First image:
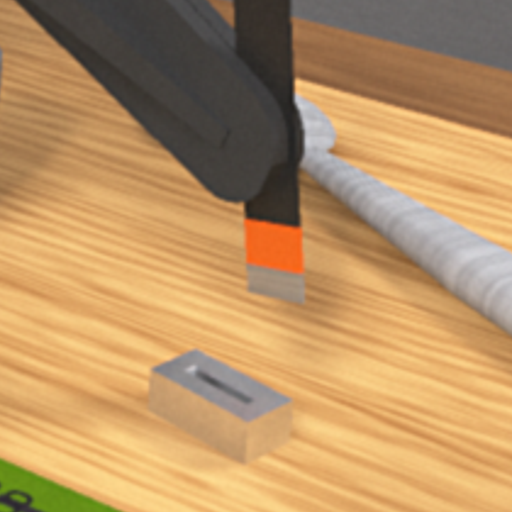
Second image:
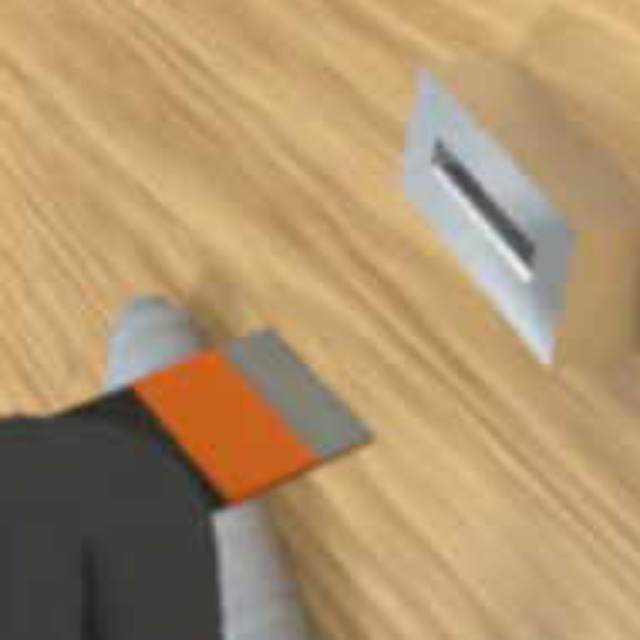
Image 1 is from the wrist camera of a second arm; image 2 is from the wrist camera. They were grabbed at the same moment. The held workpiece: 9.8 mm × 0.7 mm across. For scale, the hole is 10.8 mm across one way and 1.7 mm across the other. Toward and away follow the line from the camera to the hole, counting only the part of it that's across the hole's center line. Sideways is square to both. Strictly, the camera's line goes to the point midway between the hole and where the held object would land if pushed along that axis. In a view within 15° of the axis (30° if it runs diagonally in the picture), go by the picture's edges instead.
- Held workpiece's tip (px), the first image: (276, 297)
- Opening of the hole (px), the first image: (221, 384)
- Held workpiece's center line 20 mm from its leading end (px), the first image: (268, 147)
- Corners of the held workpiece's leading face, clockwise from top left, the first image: (248, 292), (251, 291), (305, 302), (301, 303)
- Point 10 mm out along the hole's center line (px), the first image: (225, 316)
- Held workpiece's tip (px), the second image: (319, 382)
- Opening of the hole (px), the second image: (480, 205)
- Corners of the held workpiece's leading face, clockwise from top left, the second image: (270, 325), (374, 434), (373, 443), (268, 334)
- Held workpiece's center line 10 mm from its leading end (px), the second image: (177, 443)
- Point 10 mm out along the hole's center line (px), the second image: (328, 222)
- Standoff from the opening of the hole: 9.1 mm
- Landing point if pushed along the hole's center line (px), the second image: (455, 363)
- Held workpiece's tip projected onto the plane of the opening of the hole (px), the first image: (271, 357)
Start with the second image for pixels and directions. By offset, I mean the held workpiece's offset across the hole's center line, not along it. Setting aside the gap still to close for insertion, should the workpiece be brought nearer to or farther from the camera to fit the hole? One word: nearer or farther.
nearer
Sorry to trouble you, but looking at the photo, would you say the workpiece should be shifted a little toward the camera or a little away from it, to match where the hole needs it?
toward
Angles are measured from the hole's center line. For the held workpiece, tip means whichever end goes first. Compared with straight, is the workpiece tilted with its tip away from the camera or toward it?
It's tilted with its tip away from the camera.
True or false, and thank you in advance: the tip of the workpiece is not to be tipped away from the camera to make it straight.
True
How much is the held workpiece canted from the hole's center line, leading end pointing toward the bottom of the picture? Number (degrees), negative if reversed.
-11
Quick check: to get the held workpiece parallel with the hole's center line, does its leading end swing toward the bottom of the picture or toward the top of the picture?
Down
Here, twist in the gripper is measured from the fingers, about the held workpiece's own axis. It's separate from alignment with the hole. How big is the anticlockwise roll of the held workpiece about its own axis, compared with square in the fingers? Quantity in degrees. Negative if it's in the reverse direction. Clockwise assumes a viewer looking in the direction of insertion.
0
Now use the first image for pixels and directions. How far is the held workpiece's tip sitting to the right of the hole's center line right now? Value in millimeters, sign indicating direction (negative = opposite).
6.3
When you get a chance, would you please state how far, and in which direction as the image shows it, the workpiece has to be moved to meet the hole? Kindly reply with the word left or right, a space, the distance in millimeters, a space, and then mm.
left 6.3 mm
